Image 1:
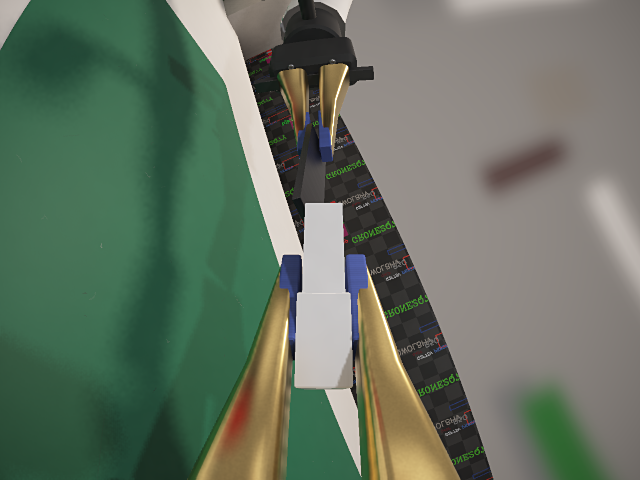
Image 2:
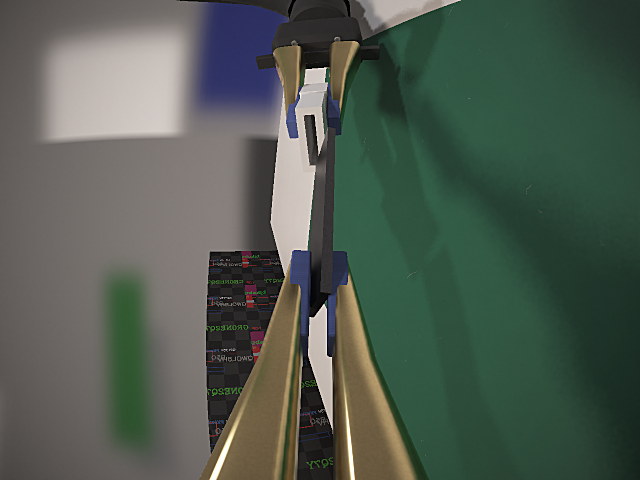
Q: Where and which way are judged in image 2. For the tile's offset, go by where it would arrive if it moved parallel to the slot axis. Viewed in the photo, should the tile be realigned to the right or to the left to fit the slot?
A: Left
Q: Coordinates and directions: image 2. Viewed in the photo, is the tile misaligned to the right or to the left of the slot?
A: Right
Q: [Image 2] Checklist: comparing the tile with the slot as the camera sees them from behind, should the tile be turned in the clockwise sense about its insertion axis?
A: No
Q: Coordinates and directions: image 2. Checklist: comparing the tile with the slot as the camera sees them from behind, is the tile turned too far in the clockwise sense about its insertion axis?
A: Yes
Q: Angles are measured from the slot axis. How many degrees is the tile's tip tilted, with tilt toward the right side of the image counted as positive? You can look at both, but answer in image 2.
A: -3°
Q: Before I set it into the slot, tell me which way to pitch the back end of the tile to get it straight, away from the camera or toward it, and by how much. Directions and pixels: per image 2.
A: Toward the camera by 19°
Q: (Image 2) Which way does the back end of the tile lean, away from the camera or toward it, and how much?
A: Away from the camera, 19 degrees.
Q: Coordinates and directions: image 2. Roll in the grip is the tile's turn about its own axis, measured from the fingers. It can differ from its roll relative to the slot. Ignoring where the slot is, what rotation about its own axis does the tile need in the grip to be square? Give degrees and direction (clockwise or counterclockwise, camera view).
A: 12° counterclockwise
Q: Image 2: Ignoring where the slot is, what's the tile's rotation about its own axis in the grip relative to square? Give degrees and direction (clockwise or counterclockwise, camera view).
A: 12° clockwise
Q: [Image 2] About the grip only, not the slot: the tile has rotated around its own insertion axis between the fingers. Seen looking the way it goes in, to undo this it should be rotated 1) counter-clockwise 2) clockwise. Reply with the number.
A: 1
